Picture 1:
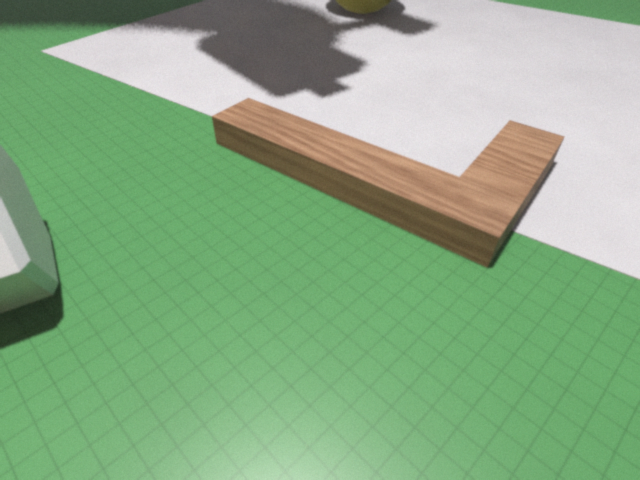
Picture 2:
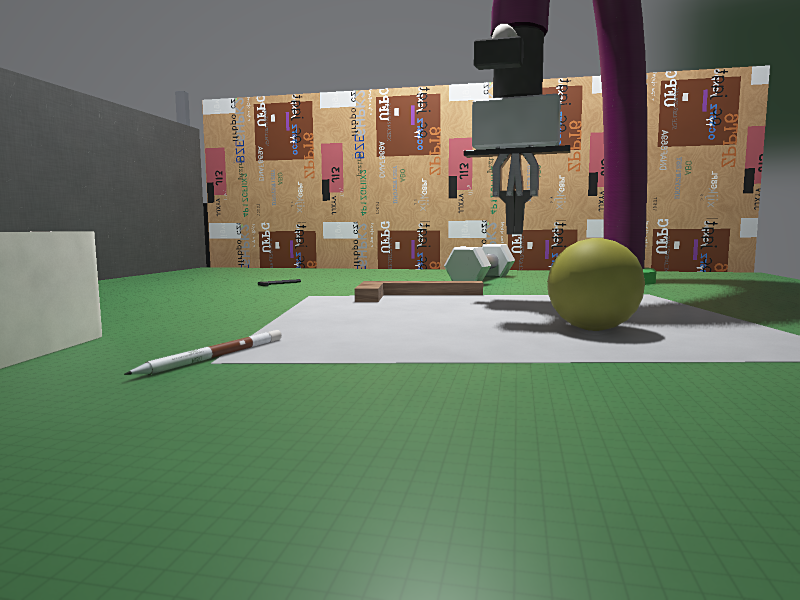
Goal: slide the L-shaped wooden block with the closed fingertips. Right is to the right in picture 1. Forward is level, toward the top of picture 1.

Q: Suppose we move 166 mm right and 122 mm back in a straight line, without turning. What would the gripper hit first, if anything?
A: Nothing
